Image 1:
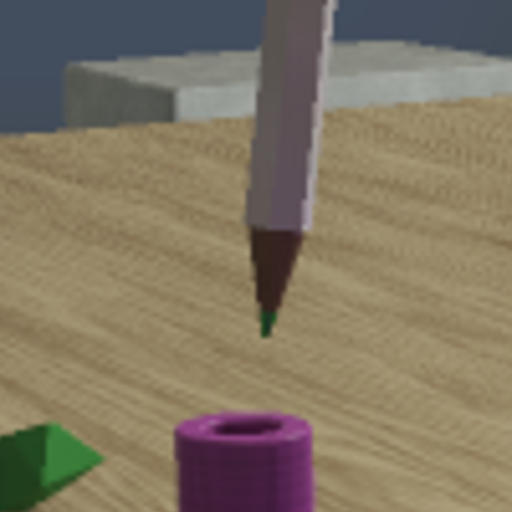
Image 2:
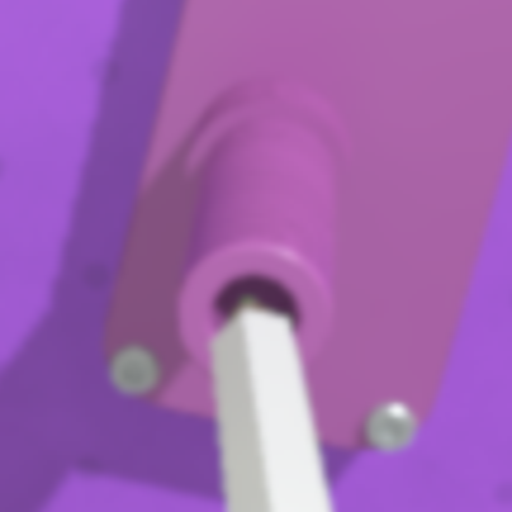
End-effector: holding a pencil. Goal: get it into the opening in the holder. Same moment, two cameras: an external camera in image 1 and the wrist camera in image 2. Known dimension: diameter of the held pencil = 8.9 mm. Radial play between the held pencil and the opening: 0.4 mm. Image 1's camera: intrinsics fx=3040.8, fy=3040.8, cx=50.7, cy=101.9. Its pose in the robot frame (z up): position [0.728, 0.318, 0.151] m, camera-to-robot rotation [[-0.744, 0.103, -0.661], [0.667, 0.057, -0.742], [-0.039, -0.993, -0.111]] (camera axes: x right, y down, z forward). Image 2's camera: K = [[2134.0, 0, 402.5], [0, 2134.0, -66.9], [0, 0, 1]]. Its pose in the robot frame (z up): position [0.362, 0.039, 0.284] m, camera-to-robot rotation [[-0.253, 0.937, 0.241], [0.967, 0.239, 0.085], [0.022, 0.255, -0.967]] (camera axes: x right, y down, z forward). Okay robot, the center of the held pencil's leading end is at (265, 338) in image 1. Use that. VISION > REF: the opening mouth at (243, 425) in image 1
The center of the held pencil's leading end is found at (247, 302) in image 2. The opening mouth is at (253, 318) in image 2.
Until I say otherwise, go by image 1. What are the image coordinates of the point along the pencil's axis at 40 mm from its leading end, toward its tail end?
(298, 24)

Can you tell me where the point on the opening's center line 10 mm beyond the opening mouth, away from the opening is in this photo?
(240, 347)

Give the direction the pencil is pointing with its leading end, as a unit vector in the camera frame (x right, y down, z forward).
[-0.10, 0.99, 0.09]

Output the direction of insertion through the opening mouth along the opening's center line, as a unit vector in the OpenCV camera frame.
[0.04, 0.99, 0.11]

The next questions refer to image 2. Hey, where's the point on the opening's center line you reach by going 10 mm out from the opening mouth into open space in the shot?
(249, 358)

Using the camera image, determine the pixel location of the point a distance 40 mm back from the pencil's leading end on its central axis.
(271, 455)

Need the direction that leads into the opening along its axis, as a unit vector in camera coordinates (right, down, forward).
[-0.02, -0.26, 0.97]

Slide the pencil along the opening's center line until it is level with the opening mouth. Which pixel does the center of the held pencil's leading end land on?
(252, 263)

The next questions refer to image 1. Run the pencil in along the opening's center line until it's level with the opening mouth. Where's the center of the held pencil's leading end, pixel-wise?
(268, 415)

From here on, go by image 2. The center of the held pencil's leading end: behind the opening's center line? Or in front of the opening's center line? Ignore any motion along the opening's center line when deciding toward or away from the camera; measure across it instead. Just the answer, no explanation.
In front

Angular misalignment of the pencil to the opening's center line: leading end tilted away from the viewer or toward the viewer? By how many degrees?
Away, 6°

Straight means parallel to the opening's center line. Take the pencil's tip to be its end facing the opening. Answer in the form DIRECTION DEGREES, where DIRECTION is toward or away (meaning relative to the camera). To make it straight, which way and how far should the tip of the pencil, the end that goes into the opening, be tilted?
toward 6

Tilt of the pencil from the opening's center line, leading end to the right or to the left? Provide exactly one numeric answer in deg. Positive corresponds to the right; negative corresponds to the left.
-5

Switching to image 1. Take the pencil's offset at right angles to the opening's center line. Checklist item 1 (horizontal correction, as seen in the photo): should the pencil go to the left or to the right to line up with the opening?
Left
